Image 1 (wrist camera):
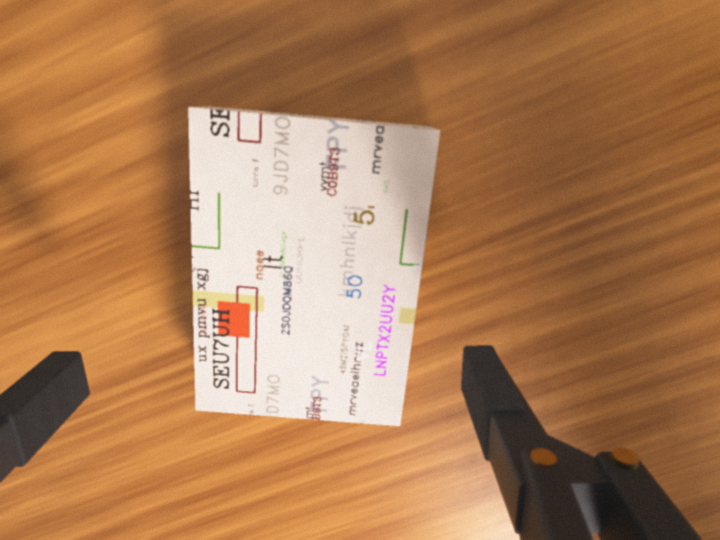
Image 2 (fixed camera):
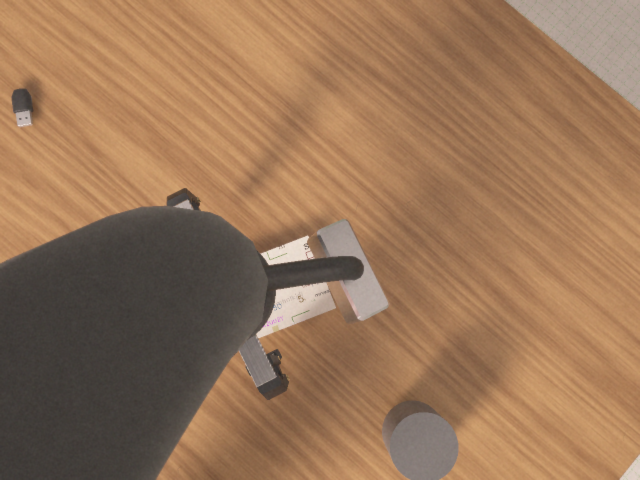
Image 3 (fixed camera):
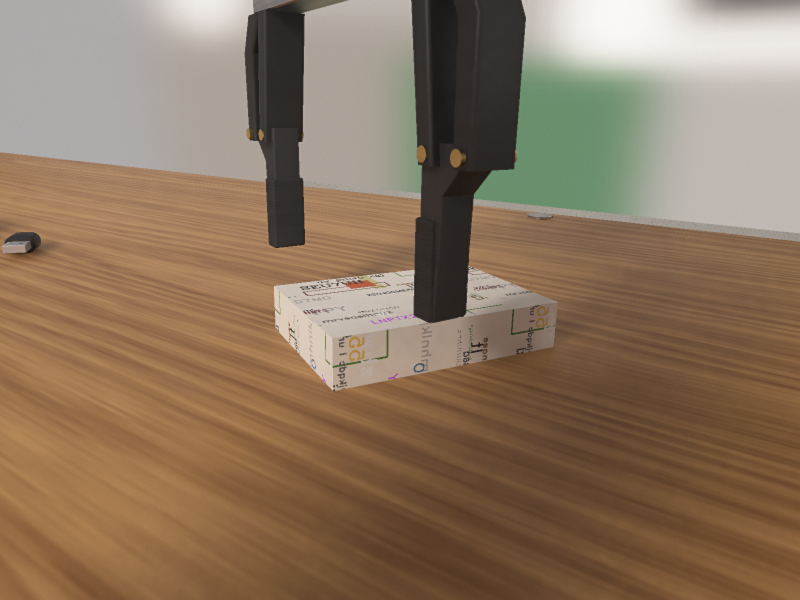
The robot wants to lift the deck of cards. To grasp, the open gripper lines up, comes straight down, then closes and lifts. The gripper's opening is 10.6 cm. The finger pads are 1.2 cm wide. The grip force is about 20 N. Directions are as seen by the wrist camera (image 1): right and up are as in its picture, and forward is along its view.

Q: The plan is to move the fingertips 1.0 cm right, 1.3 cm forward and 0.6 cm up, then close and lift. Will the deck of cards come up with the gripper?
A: Yes.

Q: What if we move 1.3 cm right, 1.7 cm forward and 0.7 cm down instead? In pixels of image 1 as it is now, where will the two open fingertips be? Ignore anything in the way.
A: (158, 385) and (492, 380)

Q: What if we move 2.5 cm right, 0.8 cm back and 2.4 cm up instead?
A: (163, 289) and (560, 283)
